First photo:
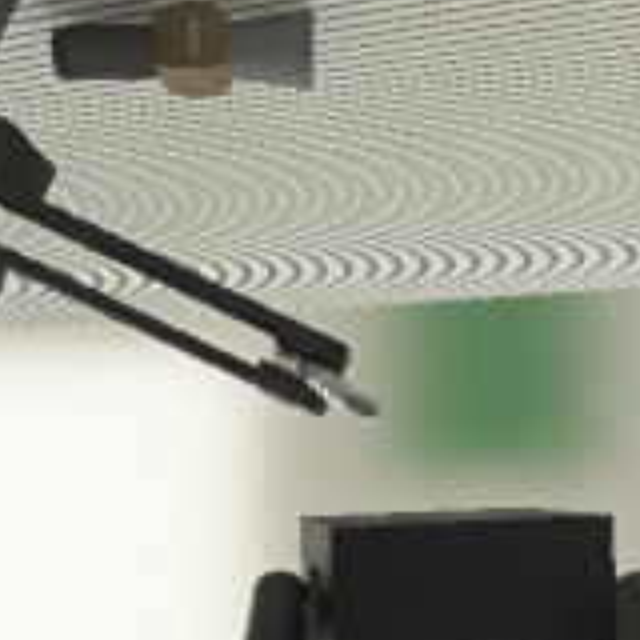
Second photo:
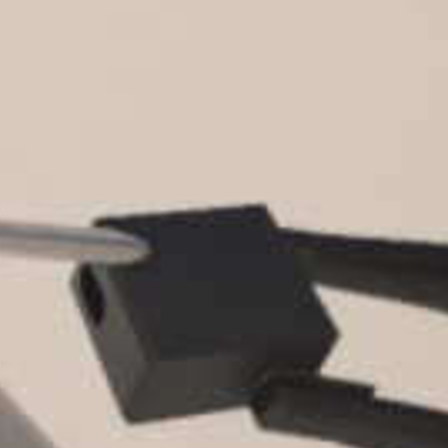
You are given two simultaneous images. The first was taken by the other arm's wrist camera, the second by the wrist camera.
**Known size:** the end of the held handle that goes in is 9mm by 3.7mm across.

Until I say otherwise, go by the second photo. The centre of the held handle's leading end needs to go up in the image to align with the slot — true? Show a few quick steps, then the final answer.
Leading end at [139, 247], slot at [92, 294]
Gap along the axis ≈ 3.4 mm
Pushed straight in, it lands at [159, 246]
Its miss has a component of 41.9 px up in the image
Scale that way ≈ 6.14 px/mm
Offset = 41.9 / 6.14 = 6.8 mm
So: no
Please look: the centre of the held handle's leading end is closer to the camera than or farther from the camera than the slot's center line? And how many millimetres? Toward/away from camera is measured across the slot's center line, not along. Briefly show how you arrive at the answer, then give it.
The second photo: leading end at [139, 247], slot at [92, 294]
The first photo: leading end at [361, 407], slot at [456, 571]
Let g be the gap along the axis, d the offset away from the second photo's camera, and s the offset downward in the second photo
s ≈ -6.8 mm
In the second photo it looks -7.6 mm out along the axis: 0.92 g + 0.4 d + 0.01 s = -7.6
In the first photo it looks 20.8 mm out along the axis: 0.25 g - 0.86 d + 0.45 s = 20.8
Solving: g = 3.4 mm, d = -26.7 mm
So: closer, 26.7 mm
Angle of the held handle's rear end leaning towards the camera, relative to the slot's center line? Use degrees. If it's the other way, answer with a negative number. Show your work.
Leading end at [139, 247]
20 mm back along its center line: [22, 239]
If it were straight, that would be at [15, 257]
The difference has a component of 5.7 px closer to the camera
At about 2.4 px/mm, that's 5.7 / 2.4 = 2.4 mm
Its rear end leans asin(2.4 / 20) = 7° that way, so its leading end points farther from the camera
So: 7
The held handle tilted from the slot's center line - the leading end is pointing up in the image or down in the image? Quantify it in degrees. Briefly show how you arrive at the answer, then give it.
Leading end at [139, 247]
20 mm back along its center line: [22, 239]
If it were straight, that would be at [15, 257]
The difference has a component of 17.0 px up in the image
At about 6.87 px/mm, that's 17.0 / 6.87 = 2.5 mm
Its rear end leans asin(2.5 / 20) = 7° that way, so its leading end points down in the image
So: down, 7°
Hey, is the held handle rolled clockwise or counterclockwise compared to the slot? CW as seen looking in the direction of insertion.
counterclockwise
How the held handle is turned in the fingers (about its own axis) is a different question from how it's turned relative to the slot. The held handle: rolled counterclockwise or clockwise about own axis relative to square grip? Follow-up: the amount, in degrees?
0°
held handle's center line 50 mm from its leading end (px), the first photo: [324, 380]
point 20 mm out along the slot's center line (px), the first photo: [426, 561]
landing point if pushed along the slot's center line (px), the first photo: [364, 405]
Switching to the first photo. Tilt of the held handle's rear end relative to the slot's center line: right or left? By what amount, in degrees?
0°
